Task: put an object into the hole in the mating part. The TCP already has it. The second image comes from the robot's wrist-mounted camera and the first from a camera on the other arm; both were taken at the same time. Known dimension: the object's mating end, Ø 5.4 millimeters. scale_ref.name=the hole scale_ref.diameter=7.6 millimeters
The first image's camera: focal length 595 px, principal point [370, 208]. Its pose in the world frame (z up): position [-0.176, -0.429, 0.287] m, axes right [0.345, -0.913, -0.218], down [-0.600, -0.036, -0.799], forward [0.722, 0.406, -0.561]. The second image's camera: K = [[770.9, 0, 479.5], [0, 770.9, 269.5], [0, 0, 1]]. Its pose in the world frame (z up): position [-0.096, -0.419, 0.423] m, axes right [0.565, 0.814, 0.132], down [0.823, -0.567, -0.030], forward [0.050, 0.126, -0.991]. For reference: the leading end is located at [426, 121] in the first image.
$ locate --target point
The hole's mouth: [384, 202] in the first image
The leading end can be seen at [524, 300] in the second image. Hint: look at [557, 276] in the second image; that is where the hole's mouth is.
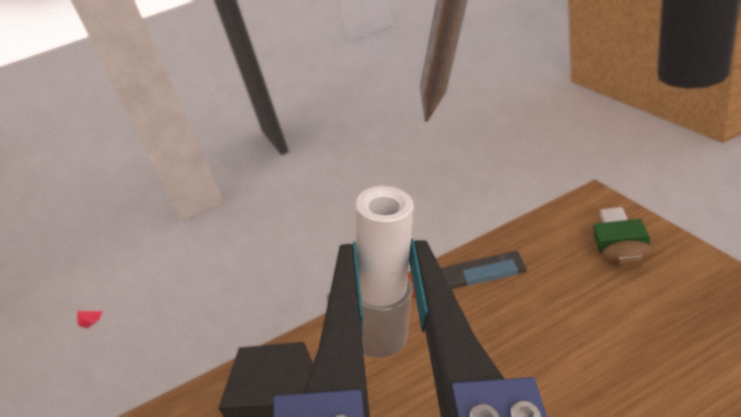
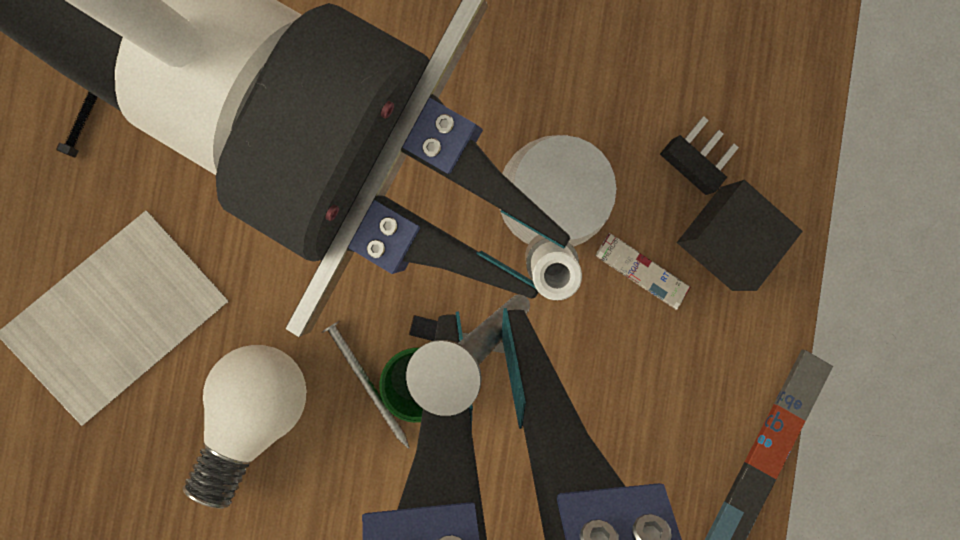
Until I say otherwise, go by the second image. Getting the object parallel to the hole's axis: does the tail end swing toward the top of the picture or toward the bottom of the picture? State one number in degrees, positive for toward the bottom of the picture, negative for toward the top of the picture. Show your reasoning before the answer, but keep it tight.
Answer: Leading end at [524, 300]
50 mm back along its center line: [483, 339]
If it were straight, that would be at [527, 347]
The difference has a component of 6.0 px toward the top of the picture
At about 5.11 px/mm, that's 6.0 / 5.11 = 1.2 mm
Its tail end leans asin(1.2 / 50) = 1° that way, so its leading end points toward the bottom of the picture
So: 1
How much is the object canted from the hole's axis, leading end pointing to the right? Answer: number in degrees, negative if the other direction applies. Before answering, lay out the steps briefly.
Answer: Leading end at [524, 300]
50 mm back along its center line: [483, 339]
If it were straight, that would be at [527, 347]
The difference has a component of 44.7 px to the left
At about 5.24 px/mm, that's 44.7 / 5.24 = 8.5 mm
Its tail end leans asin(8.5 / 50) = 10° that way, so its leading end points to the right
So: 10
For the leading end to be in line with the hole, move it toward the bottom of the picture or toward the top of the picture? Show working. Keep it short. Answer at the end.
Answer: Leading end at [524, 300], hole at [557, 276]
Gap along the axis ≈ 26.1 mm
Pushed straight in, it lands at [523, 284]
Its miss has a component of 8.2 px toward the bottom of the picture
Scale that way ≈ 3.44 px/mm
Offset = 8.2 / 3.44 = 2.4 mm
So: Up
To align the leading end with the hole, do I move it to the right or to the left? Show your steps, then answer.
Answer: Leading end at [524, 300], hole at [557, 276]
Gap along the axis ≈ 26.1 mm
Pushed straight in, it lands at [523, 284]
Its miss has a component of 33.9 px to the left
Scale that way ≈ 3.49 px/mm
Offset = 33.9 / 3.49 = 9.7 mm
So: Right
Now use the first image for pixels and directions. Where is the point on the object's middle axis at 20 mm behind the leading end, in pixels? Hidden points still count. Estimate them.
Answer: [444, 33]
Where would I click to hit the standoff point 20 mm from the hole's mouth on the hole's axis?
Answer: [387, 129]
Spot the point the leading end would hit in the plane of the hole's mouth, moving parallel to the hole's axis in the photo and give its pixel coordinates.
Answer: [417, 219]
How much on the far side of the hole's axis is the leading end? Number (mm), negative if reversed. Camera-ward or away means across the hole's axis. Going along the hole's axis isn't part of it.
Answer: -5.9
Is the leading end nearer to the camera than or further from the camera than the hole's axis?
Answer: Nearer
